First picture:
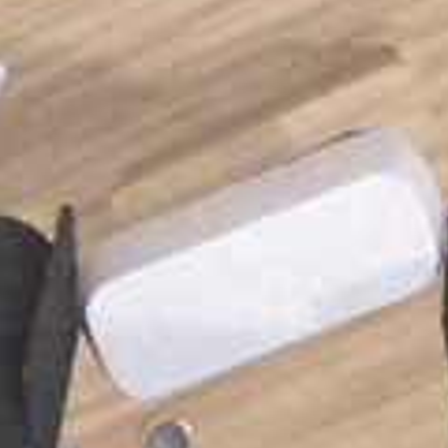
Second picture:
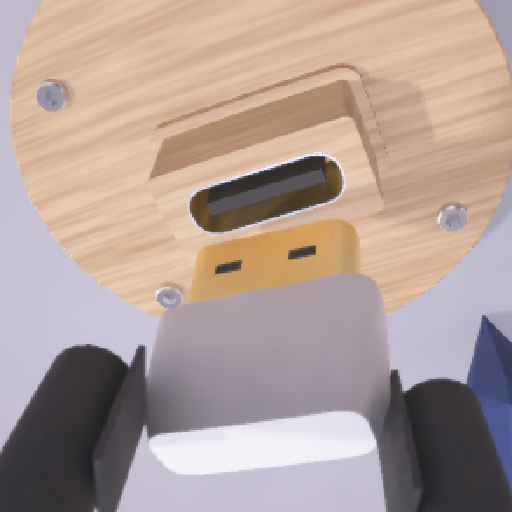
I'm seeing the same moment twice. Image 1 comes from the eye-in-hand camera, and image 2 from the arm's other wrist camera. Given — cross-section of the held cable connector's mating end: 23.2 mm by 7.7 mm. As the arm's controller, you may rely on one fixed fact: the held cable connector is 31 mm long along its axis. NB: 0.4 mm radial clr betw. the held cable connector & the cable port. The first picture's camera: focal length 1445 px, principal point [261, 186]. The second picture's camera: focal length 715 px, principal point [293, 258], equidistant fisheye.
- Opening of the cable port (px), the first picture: [289, 204]
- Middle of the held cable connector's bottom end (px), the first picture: [263, 215]
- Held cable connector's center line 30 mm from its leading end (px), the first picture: [262, 282]
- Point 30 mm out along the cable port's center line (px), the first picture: [287, 297]
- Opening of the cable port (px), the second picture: [265, 195]
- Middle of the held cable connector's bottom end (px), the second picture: [277, 251]
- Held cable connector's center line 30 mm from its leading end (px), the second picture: [260, 435]
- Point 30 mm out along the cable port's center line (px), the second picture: [252, 335]
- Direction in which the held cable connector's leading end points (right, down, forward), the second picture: [0.05, -0.68, 0.73]
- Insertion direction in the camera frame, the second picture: [0.02, -0.61, 0.79]
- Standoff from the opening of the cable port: 11.2 mm
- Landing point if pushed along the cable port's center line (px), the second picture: [279, 206]
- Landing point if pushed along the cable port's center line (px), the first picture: [266, 186]

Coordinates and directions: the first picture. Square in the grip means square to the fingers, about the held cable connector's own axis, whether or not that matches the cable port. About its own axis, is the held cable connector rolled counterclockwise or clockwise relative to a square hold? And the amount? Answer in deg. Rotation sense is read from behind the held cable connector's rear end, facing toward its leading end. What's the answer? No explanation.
Counterclockwise, 23°

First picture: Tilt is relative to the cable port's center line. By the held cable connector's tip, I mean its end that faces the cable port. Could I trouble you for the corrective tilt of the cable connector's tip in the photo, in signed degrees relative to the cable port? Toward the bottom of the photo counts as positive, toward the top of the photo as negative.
-5°

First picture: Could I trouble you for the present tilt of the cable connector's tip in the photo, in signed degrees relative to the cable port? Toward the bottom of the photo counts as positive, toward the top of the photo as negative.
+5°

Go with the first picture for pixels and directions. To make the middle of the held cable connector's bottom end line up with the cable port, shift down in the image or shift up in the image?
Down

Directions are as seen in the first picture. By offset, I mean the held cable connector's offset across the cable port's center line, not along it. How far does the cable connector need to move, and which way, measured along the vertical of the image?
1.8 mm toward the bottom

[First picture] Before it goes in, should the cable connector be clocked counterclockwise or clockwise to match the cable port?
counterclockwise

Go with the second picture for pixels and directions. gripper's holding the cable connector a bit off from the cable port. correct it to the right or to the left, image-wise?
to the left

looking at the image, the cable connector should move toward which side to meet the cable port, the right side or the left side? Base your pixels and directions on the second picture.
the left side
